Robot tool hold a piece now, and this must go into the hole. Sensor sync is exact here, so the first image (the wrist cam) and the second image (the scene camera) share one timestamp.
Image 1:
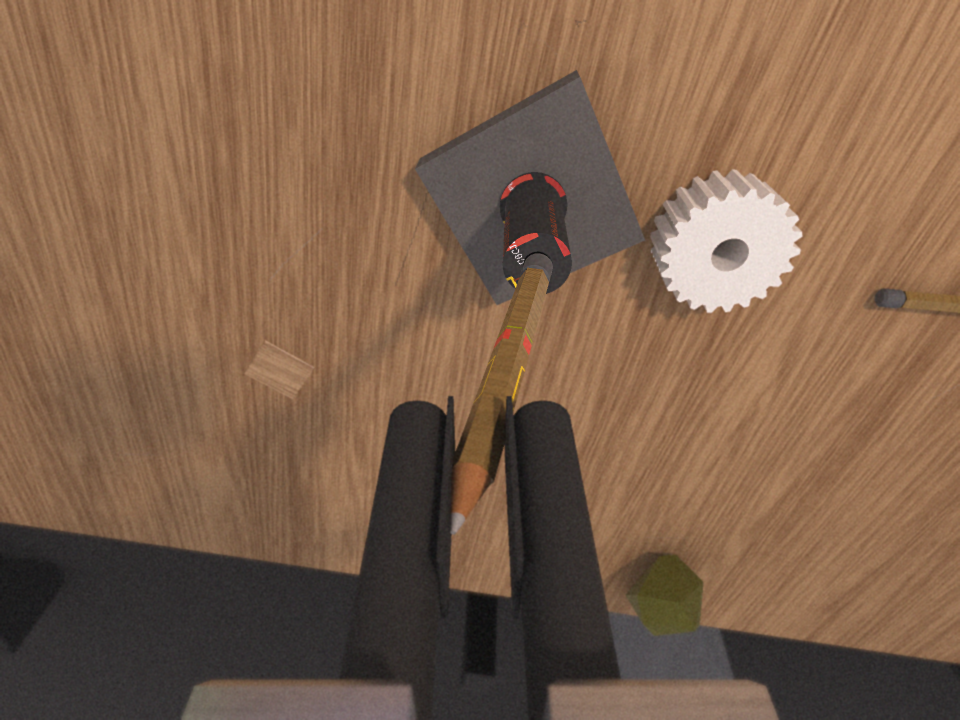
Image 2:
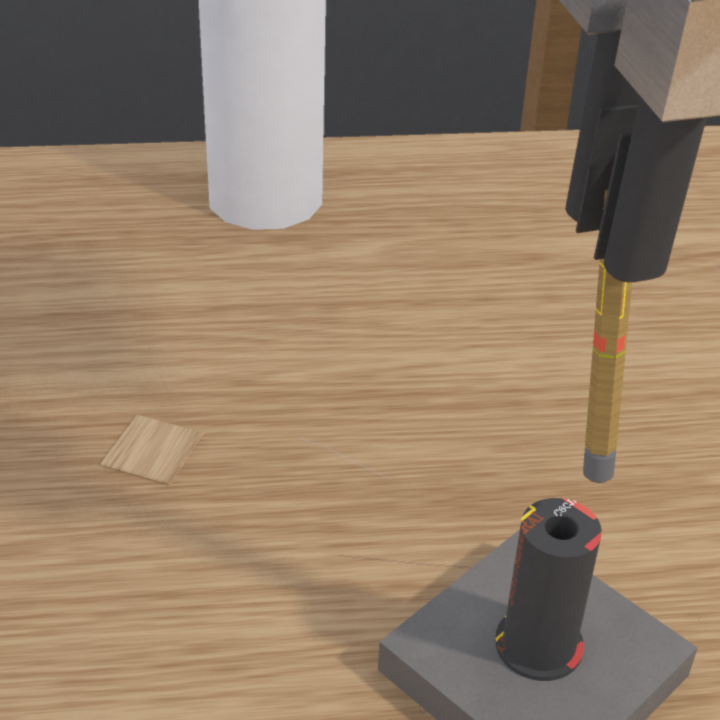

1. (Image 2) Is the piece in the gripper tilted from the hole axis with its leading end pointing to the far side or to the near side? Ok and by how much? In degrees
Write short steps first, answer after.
If it were straight, the piece would be seen about 46° from end-on
It's seen about 55° from end-on
Its rear end leans 55 - 46 = 9° to the far side, so its leading end points to the near side
=> 9° to the near side

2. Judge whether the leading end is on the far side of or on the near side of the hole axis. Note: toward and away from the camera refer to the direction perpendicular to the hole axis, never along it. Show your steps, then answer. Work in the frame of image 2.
Image 2: leading end at (598, 476), hole at (561, 526)
Image 1: leading end at (538, 265), hole at (537, 265)
Let g be the gap along the axis, d the offset away from image 2's camera, and s the offset to the right in image 2
s ≈ 6.4 mm
In image 2 it looks 14.0 mm out along the axis: 0.69 g + 0.72 d - 0.01 s = 14.0
In image 1 it looks 0.0 mm out along the axis: 0.45 g - 0.56 d - 0.7 s = 0.0
Solving: g = 15.6 mm, d = 4.6 mm
=> Far side

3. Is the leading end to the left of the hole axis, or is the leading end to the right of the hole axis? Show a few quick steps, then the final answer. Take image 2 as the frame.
Leading end at (598, 476), hole at (561, 526)
Gap along the axis ≈ 15.5 mm
Pushed straight in, it lands at (589, 519)
Its miss has a component of 25.7 px right
Scale that way ≈ 4.01 px/mm
Offset = 25.7 / 4.01 = 6.4 mm
=> Right

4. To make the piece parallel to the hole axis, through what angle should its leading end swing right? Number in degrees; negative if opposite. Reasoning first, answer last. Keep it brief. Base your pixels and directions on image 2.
Leading end at (598, 476)
50 mm back along its center line: (613, 296)
If it were straight, that would be at (631, 316)
The difference has a component of 21.4 px left
At about 4.54 px/mm, that's 21.4 / 4.54 = 4.7 mm
Its rear end leans asin(4.7 / 50) = 5° that way, so its leading end points right
=> -5
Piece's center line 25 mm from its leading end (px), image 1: (523, 313)
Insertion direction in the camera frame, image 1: [0.05, -0.59, 0.80]
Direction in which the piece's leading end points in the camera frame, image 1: [0.23, -0.58, 0.78]
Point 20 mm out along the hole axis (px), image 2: (572, 470)
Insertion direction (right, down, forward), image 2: [-0.03, 0.77, 0.64]
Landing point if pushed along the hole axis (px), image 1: (537, 240)
